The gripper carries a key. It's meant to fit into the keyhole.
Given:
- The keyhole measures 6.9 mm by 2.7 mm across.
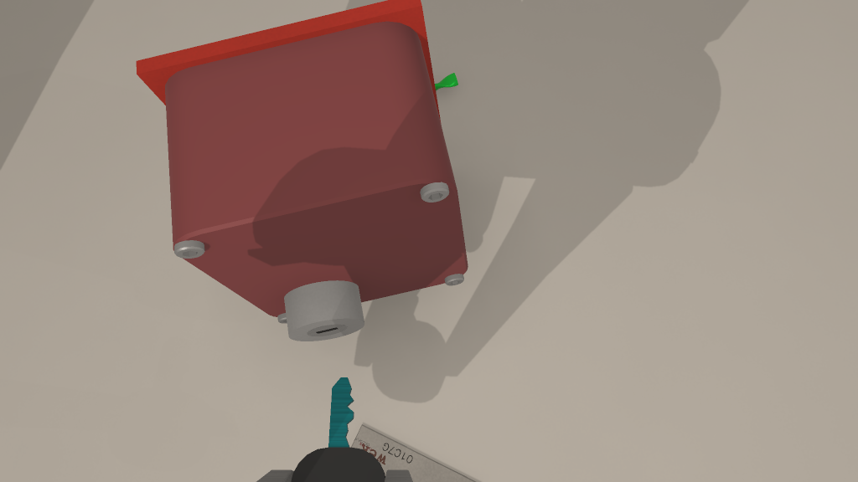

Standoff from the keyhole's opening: 17.2 mm
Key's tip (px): (344, 378)
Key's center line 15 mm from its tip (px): (341, 430)
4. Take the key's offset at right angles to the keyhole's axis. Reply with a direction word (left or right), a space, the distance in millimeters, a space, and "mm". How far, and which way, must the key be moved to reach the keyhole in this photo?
left 3.1 mm
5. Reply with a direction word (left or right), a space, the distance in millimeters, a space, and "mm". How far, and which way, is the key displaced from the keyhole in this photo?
right 3.1 mm
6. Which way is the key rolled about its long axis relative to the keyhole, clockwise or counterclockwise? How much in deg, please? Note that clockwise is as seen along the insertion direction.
7° clockwise
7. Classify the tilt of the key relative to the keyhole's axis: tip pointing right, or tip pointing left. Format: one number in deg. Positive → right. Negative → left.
+12
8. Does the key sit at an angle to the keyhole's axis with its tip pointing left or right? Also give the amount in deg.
12° right
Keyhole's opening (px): (327, 330)
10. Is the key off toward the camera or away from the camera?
toward the camera
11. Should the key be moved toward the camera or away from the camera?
away from the camera
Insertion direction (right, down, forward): [-0.20, -0.91, 0.36]
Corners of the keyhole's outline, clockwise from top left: (315, 332), (336, 327), (338, 328), (317, 333)
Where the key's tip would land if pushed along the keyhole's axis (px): (336, 322)
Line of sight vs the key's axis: 80°
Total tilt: 12°
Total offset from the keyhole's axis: 8.0 mm
